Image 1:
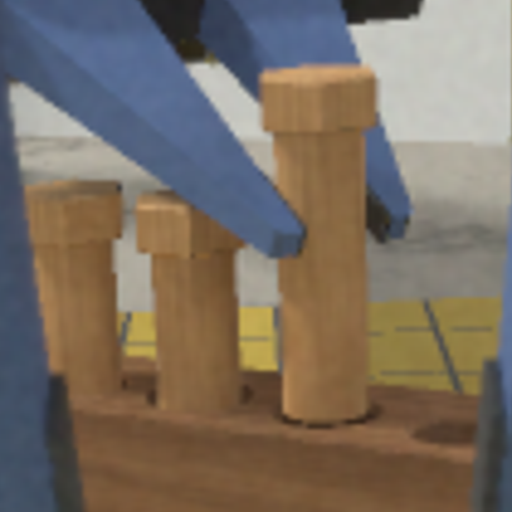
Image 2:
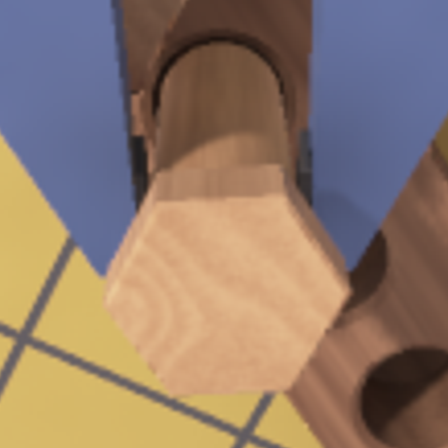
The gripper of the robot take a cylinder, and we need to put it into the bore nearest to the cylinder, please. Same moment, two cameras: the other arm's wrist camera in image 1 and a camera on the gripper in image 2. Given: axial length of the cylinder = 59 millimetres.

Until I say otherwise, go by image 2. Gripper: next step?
It's lined up and straight, so guide it straight in.
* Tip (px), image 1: (326,409)
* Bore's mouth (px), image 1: (327,411)
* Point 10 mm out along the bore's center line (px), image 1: (325,356)
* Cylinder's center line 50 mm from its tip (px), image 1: (318,126)
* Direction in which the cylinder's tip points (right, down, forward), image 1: [0.05, 0.93, 0.35]
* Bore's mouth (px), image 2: (218,106)
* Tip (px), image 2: (220,101)
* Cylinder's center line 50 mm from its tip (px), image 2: (225,261)
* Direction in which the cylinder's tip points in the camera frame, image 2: [0.02, -0.40, 0.91]
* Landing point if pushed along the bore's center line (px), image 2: (220,101)
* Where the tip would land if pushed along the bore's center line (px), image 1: (326,410)
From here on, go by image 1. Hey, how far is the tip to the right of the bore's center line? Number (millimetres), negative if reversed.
-0.1
